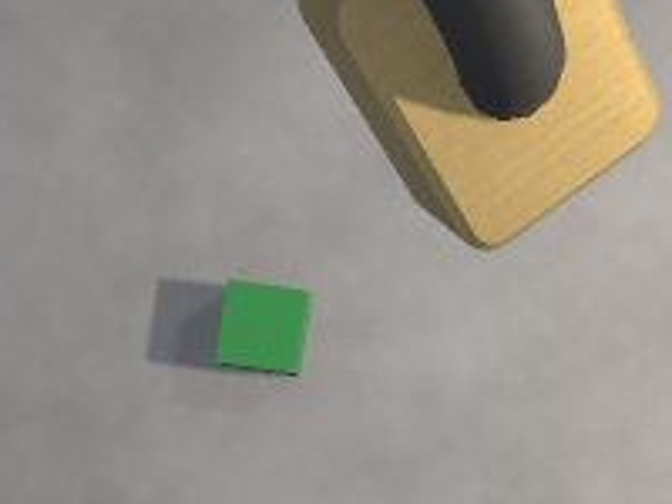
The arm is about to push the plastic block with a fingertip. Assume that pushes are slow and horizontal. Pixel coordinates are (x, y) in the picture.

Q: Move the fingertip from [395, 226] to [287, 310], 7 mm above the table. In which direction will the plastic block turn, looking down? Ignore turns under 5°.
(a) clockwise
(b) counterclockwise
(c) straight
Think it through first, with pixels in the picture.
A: In the picture, it goes mostly left.
The center of mass is at [264, 328].
The push's line passes through the center of mass.
Pushing left, through the center of mass, slides it with almost no turn.
Answer: c
